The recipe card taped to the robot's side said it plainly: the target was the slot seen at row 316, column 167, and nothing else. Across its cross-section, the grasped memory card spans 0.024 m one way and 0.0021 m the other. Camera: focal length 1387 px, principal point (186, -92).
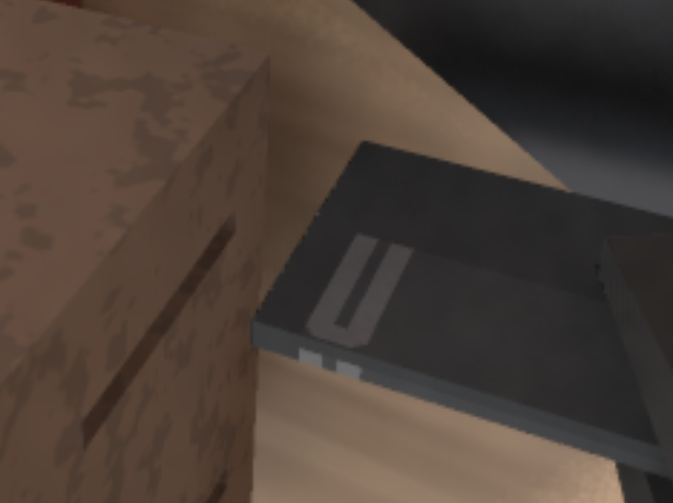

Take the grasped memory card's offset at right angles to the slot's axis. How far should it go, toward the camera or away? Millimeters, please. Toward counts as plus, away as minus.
+8.7 mm
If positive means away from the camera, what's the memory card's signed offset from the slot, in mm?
+8.7 mm
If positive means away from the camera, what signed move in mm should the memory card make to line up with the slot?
-8.7 mm
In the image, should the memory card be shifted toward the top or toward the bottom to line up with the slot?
Toward the bottom
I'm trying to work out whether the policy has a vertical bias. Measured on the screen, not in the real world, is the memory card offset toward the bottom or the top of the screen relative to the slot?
Top
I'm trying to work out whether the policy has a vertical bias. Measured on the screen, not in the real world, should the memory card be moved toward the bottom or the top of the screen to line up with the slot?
Bottom
